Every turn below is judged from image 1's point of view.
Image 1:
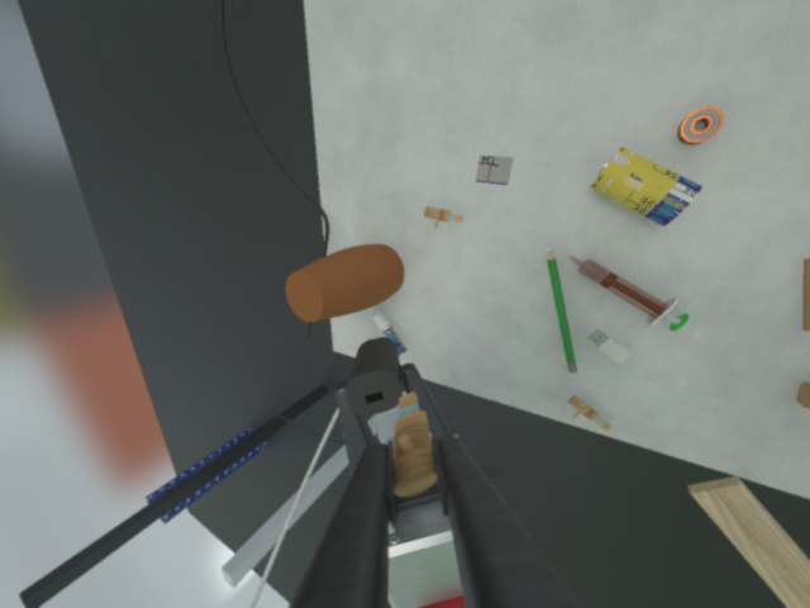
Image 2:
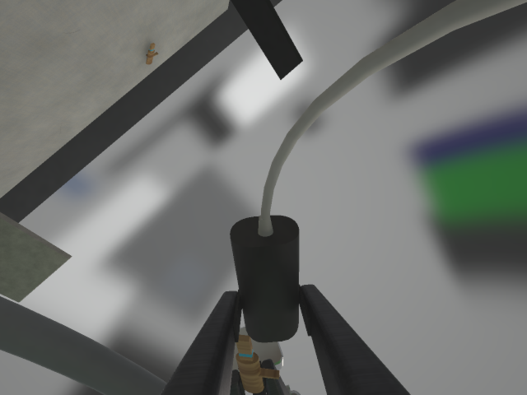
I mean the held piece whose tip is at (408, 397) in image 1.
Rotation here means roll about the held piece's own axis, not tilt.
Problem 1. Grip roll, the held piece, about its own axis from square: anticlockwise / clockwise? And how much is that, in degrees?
21 degrees anticlockwise

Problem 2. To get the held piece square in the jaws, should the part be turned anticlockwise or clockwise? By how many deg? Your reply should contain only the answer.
21 degrees clockwise

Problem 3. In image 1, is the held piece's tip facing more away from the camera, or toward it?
Away
